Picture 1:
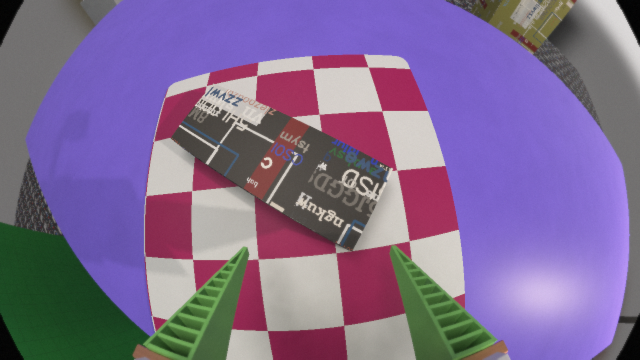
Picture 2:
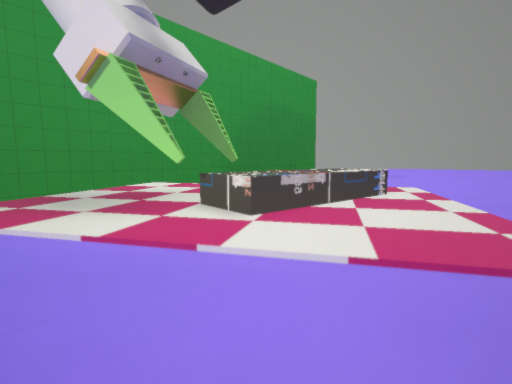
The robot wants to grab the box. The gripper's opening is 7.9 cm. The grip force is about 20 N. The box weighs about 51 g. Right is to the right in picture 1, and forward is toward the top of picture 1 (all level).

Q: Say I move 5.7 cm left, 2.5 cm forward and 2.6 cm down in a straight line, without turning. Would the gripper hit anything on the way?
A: Yes.
